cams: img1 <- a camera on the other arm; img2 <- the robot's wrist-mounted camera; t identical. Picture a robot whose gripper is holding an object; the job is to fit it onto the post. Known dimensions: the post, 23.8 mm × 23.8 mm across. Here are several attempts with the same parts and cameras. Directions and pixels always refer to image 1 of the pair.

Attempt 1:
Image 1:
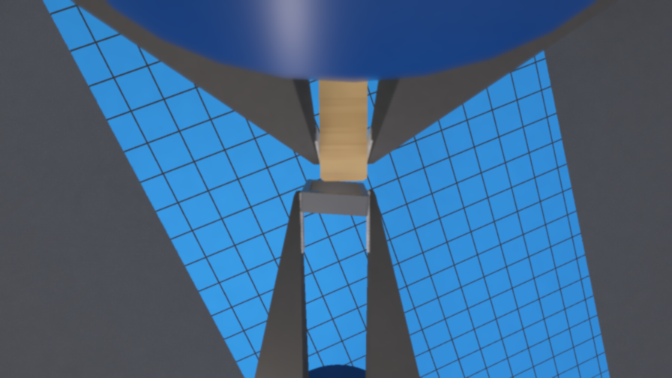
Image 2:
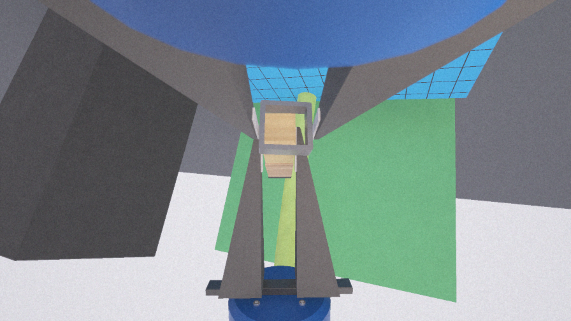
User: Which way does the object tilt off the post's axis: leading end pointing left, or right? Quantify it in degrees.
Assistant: right, 4.6 deg
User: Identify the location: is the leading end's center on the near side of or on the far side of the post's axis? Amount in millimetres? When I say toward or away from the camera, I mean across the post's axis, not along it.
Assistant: near side, 4.4 mm
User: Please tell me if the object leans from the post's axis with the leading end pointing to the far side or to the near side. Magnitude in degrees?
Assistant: near side, 3.7 deg
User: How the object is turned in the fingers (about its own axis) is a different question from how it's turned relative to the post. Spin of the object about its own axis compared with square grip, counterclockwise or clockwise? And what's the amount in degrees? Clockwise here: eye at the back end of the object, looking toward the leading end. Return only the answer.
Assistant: counterclockwise, 0.1 deg
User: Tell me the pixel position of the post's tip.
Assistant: (343, 178)
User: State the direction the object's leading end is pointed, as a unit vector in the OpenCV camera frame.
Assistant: [0.07, -0.98, -0.21]
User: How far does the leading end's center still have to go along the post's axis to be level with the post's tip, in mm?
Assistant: 3.6 mm

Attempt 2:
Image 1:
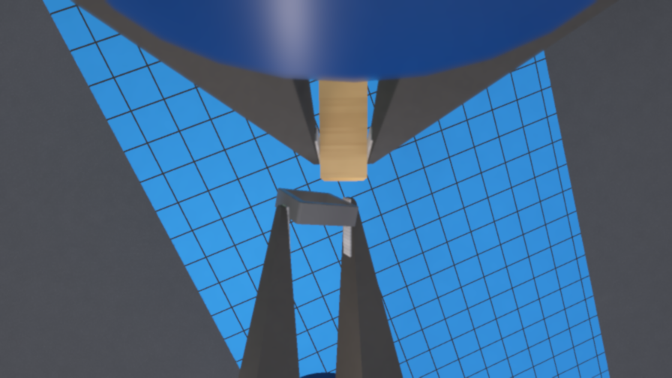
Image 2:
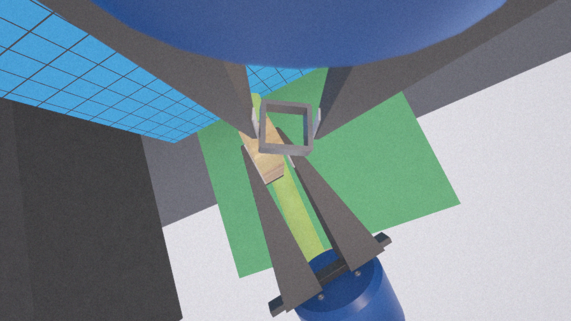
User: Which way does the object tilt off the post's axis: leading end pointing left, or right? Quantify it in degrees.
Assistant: right, 11.4 deg
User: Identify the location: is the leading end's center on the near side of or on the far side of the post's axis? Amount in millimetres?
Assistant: near side, 6.6 mm
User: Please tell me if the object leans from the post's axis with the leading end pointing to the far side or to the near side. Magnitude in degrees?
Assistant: far side, 0.5 deg
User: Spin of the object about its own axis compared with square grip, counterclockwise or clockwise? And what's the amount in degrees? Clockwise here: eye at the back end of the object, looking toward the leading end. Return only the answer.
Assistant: counterclockwise, 0.5 deg
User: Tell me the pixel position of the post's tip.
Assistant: (343, 178)
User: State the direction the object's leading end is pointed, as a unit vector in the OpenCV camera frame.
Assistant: [0.19, -0.97, -0.13]
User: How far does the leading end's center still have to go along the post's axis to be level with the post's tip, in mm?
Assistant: 8.7 mm

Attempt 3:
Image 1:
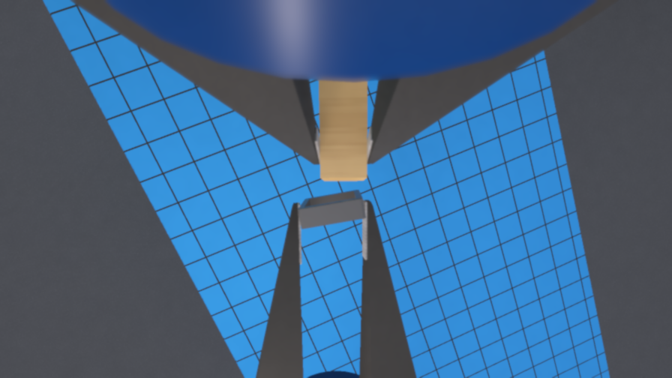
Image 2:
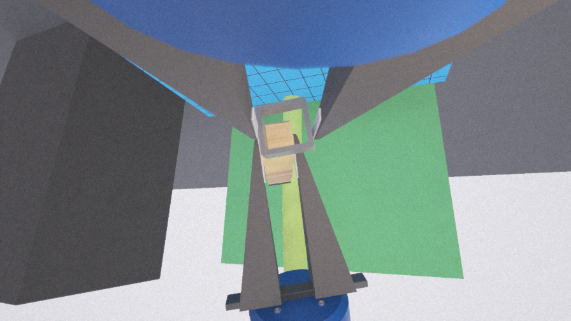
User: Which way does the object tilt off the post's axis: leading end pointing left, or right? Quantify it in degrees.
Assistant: left, 9.4 deg
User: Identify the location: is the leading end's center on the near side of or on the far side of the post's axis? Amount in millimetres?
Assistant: near side, 0.3 mm
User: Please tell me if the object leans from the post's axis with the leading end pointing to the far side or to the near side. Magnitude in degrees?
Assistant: far side, 1.1 deg
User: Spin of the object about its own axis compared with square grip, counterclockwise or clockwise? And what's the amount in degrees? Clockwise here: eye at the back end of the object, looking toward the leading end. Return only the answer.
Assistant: counterclockwise, 9.1 deg
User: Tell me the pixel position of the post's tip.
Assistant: (343, 178)
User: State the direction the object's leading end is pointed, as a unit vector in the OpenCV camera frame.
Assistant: [-0.18, -0.98, -0.12]
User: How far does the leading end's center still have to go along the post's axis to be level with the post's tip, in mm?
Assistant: 10.7 mm

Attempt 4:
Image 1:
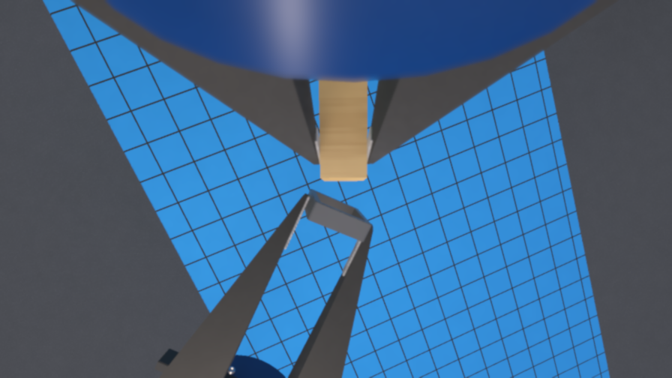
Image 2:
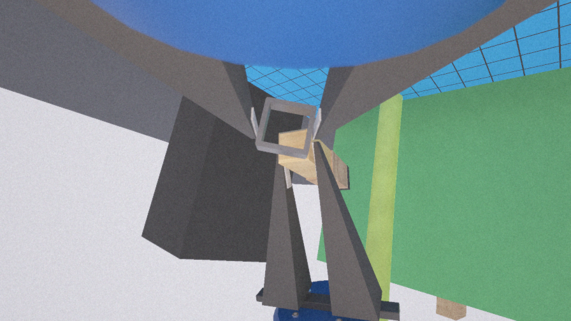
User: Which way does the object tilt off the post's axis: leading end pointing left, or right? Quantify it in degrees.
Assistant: right, 25.8 deg
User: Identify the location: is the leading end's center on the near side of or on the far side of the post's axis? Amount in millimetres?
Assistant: far side, 4.5 mm
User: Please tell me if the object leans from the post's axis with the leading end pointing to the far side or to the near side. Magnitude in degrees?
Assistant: far side, 1.5 deg
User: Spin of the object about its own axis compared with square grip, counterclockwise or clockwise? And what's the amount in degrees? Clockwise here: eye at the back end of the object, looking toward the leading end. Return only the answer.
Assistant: clockwise, 10.9 deg
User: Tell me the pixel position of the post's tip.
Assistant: (343, 178)
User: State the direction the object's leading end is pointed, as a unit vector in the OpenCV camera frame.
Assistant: [0.42, -0.90, -0.11]
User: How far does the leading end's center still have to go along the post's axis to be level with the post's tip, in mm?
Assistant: 15.8 mm
